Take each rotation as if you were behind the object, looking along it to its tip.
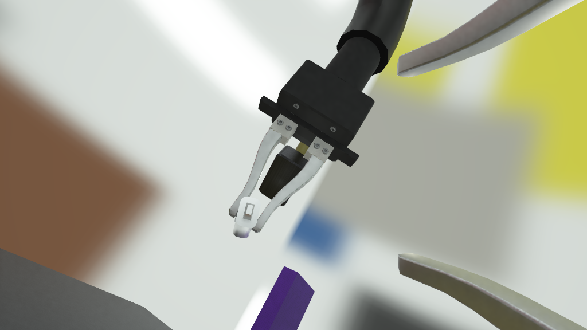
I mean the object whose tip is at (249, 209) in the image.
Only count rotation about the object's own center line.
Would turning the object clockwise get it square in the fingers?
No

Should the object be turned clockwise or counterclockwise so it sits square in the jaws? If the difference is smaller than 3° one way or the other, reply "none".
Counterclockwise

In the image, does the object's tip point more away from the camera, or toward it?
Toward
